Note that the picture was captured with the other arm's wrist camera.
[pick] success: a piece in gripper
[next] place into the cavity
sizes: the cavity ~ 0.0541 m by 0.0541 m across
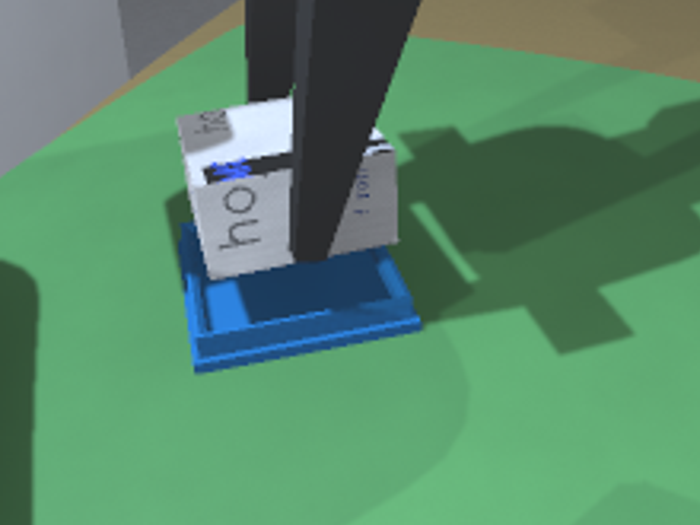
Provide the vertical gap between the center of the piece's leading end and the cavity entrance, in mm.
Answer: 13.9 mm
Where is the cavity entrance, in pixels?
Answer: [285, 257]
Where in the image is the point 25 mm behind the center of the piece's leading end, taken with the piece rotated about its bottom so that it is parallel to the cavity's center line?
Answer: [278, 140]
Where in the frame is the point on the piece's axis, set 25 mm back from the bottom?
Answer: [277, 138]
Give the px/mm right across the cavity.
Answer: 3.3
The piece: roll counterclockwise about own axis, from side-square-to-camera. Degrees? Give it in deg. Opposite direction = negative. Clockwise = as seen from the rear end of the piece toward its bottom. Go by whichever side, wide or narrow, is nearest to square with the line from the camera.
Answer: 9
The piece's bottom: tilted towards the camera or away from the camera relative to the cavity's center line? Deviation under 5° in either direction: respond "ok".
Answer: ok
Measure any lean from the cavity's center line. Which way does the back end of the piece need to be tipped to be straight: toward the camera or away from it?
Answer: The back end needs to be tipped toward the camera.
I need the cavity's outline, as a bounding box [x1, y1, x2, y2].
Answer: [190, 199, 397, 328]
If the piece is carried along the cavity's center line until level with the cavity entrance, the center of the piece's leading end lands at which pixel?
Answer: [289, 257]
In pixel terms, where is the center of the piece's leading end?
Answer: [285, 217]
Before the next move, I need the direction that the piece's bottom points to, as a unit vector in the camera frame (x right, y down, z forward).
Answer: [0.03, 0.82, 0.57]
